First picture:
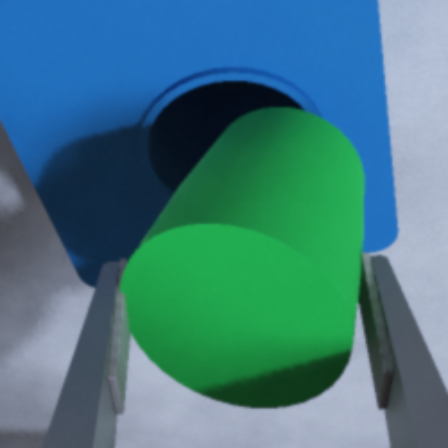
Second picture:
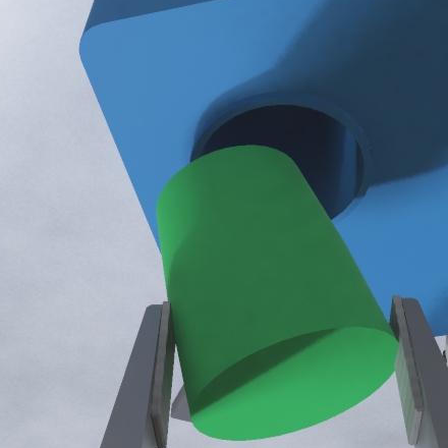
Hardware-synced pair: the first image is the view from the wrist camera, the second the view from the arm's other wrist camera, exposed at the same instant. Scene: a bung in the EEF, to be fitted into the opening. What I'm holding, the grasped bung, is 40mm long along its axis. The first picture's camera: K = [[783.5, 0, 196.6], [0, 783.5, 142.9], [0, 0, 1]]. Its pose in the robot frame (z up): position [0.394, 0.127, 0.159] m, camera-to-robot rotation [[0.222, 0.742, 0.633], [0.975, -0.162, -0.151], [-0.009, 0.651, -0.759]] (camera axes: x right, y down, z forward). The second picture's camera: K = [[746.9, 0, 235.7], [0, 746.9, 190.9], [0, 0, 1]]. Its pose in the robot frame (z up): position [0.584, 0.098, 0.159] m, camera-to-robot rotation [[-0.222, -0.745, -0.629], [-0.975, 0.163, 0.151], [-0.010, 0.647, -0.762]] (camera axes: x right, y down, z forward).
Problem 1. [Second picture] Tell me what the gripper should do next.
Swing the bung's tail end 16.1 degrees left and 10.0 degrees toward the camera, pivoting on its leading end. Move the bung 10.0 mm right. Then push it straight in.
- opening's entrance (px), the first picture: (232, 149)
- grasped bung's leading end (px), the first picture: (286, 175)
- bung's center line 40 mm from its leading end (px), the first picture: (232, 321)
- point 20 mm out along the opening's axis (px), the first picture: (235, 224)
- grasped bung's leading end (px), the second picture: (229, 199)
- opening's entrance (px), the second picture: (280, 174)
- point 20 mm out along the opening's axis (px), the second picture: (284, 245)
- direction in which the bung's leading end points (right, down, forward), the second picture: [-0.27, -0.74, 0.62]
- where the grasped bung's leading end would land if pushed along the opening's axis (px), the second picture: (230, 174)
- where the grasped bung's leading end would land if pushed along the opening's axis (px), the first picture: (283, 149)
